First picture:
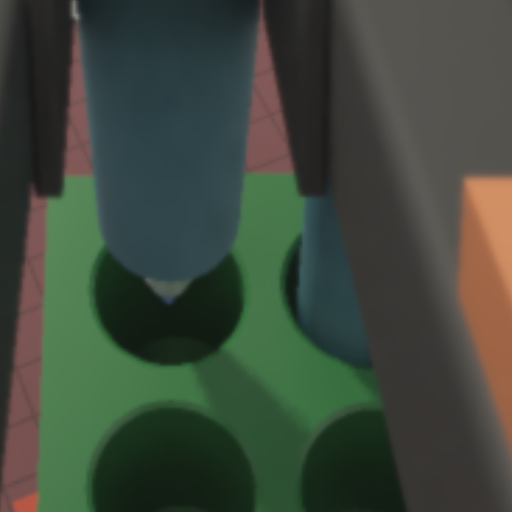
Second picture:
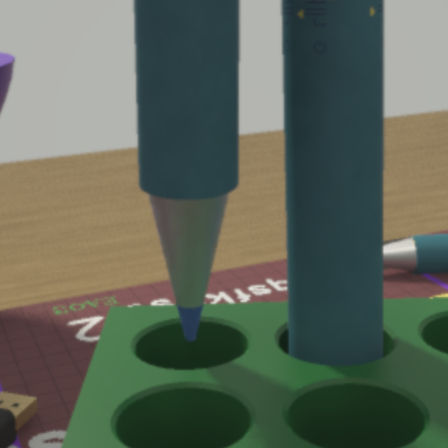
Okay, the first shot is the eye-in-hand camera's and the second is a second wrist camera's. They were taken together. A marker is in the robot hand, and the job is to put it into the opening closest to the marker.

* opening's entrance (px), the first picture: (168,288)
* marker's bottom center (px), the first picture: (168,296)
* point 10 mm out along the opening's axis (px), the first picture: (165,254)
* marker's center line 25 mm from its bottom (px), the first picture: (168,219)
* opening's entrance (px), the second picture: (191,341)
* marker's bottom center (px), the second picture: (190,338)
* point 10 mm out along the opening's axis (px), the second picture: (188,284)
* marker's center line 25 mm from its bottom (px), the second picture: (188,195)
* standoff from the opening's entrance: 1.2 mm
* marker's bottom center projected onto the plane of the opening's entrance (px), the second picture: (190,345)
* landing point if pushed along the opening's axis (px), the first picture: (168,300)
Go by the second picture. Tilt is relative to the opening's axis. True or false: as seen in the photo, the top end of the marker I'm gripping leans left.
False
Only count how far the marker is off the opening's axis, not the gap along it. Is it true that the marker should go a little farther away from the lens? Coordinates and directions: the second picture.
Yes
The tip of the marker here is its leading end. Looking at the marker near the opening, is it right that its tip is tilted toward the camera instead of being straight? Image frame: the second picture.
No
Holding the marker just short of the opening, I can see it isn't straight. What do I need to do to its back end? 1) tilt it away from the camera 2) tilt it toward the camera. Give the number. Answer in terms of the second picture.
1
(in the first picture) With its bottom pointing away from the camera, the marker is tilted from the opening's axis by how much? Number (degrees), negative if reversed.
4
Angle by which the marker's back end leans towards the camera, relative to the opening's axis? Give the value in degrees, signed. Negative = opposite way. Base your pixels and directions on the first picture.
4
